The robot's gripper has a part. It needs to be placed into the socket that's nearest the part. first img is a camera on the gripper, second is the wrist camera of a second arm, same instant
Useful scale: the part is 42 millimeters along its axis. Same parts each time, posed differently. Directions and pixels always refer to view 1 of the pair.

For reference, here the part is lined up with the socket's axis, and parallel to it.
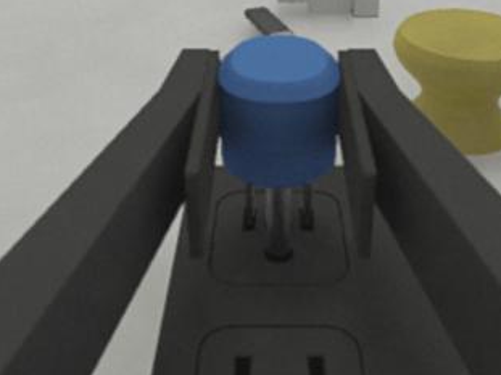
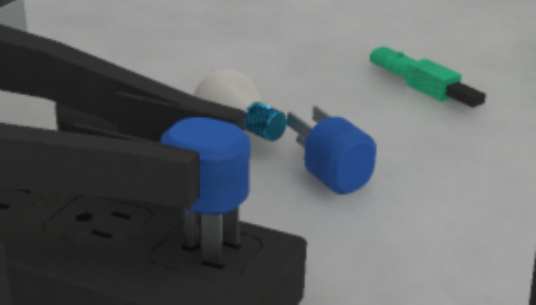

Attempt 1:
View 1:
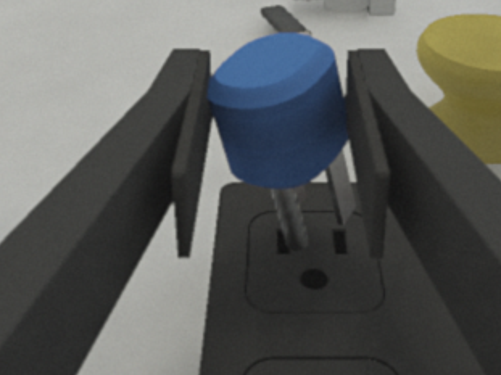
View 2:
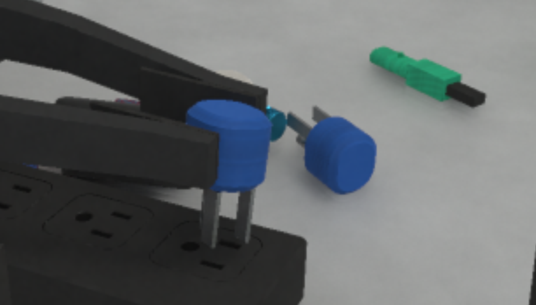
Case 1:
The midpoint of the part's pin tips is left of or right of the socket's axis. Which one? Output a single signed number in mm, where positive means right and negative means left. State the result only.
-0.6

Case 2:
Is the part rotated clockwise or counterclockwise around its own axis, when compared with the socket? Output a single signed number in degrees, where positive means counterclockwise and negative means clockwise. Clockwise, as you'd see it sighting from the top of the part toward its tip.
-31.5
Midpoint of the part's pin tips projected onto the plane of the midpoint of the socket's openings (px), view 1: (310, 247)

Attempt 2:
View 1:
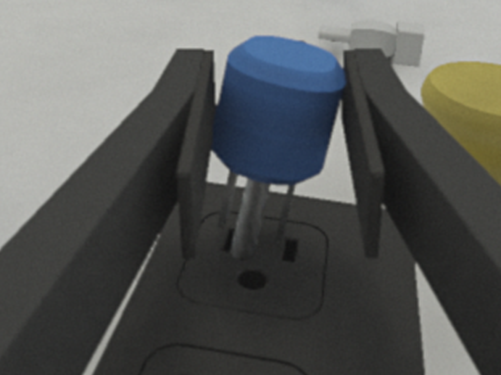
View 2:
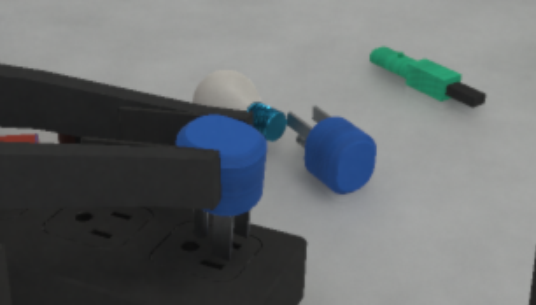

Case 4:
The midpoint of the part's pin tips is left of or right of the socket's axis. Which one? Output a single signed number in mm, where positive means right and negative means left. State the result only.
-2.5

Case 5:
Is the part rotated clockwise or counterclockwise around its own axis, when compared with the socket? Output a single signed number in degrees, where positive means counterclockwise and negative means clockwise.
-1.4
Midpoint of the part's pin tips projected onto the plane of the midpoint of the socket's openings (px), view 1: (246, 251)

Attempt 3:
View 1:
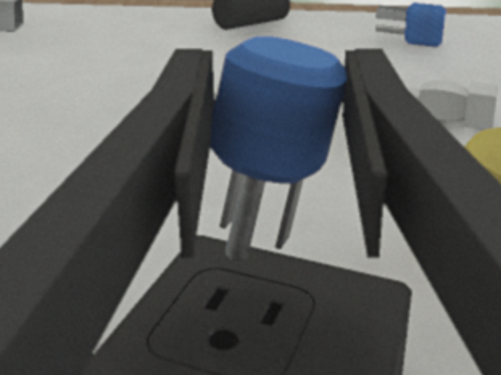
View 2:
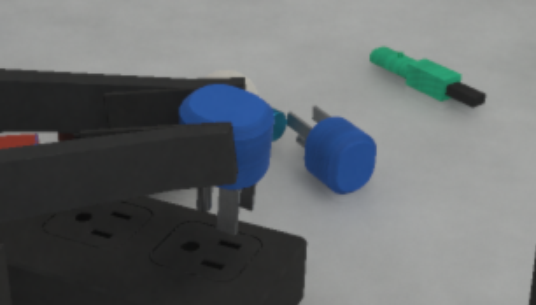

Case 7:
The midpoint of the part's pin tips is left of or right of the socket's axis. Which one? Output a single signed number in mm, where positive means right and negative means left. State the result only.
1.8

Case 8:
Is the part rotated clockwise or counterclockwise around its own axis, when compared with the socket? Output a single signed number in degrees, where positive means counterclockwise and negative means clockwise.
0.5
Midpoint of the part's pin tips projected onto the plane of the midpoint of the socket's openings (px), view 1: (243, 305)

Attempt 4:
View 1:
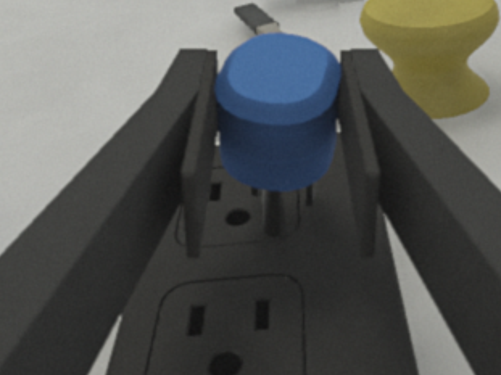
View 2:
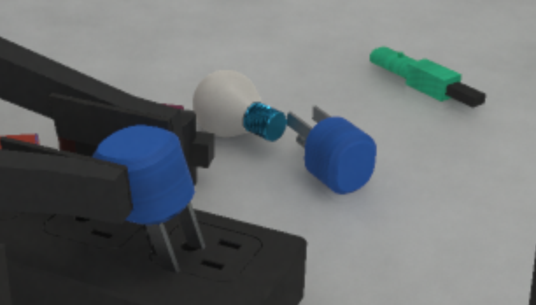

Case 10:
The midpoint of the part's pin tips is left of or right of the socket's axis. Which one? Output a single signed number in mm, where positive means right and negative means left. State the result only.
8.9

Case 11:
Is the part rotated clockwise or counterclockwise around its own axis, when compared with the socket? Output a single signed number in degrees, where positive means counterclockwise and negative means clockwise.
-13.7
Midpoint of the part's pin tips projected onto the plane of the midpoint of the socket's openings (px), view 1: (280, 215)

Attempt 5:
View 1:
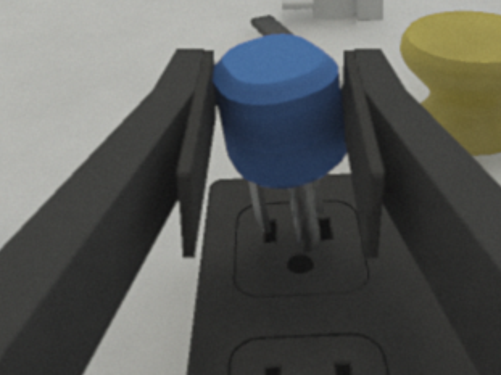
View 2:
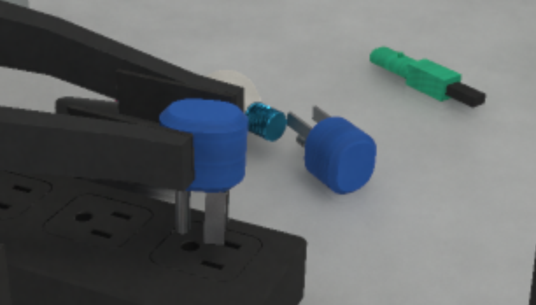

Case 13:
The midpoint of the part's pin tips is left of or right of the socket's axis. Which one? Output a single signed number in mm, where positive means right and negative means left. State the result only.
0.0

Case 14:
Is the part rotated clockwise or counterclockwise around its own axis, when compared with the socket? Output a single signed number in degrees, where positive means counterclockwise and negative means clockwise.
19.9
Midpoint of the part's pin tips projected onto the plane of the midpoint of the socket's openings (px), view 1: (299, 251)
